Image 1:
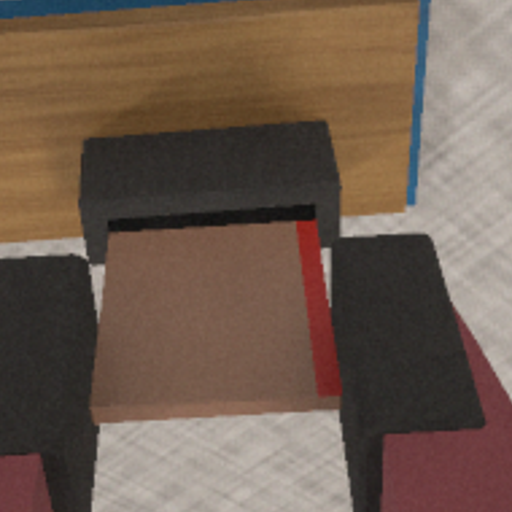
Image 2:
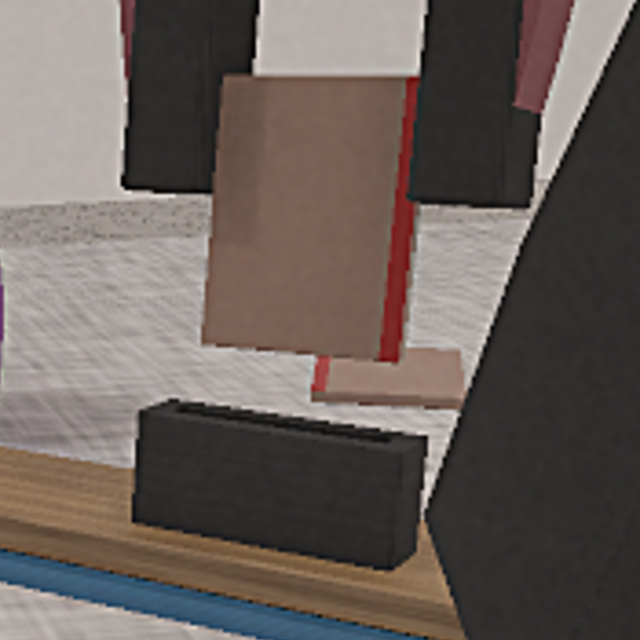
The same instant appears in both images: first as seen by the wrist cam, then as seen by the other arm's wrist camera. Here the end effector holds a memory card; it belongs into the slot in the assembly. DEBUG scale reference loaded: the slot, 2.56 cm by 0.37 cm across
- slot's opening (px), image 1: [212, 224]
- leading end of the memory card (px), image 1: [212, 233]
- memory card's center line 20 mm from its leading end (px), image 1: [214, 335]
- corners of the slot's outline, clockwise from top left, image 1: [107, 220], [315, 204], [315, 228], [110, 244]
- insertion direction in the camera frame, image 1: [-0.05, -0.69, 0.72]
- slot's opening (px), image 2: [280, 423]
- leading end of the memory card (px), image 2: [299, 353]
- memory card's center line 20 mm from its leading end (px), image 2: [315, 181]
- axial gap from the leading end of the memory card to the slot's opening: 8 mm
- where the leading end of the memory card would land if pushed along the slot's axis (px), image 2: [293, 417]
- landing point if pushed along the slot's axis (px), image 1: [209, 195]

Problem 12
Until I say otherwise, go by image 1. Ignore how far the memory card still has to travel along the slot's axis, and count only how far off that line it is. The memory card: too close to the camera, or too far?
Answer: Too close

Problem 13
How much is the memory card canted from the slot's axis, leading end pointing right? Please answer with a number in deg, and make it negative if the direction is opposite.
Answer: 2

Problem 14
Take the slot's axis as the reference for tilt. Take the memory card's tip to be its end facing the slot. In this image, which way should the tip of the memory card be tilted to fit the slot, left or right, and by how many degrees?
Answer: Left, 2 degrees

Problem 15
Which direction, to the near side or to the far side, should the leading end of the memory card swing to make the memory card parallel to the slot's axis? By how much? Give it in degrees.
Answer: 6° to the near side

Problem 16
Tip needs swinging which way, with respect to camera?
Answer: Toward the camera.
